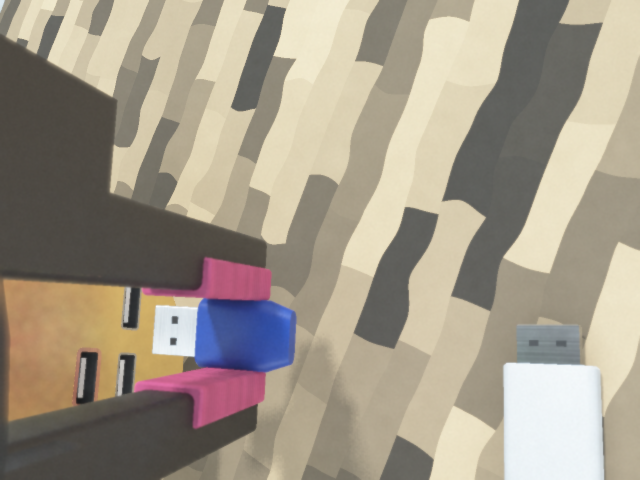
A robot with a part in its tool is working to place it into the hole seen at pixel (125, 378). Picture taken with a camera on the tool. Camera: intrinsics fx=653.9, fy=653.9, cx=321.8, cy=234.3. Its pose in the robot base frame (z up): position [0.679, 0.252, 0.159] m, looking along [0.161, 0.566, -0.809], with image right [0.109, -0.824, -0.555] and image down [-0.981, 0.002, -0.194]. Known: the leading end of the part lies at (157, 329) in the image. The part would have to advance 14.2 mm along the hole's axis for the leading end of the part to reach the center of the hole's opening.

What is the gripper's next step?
Swing the part's rear end 4° toward the top of the picture and 20° to the near side, pivoting on its tip. Twist it 6° clockwise, as seen from its rear end. Shift the part 12.5 mm toward the bottom of the picture and 2.3 mm to the far side. Then guide it straight in.
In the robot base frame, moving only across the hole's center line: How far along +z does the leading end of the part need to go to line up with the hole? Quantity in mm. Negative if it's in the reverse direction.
-3.0
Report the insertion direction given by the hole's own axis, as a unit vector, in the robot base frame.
[-0.11, 0.99, 0.00]
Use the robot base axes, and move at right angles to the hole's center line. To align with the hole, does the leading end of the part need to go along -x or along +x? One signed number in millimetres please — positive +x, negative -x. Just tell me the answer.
-12.3
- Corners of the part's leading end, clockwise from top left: (155, 305), (163, 305), (160, 352), (151, 353)
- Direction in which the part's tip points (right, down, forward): [-0.97, -0.02, 0.25]
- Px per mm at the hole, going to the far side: 3.0
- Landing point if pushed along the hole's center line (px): (120, 330)
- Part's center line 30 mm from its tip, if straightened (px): (249, 325)
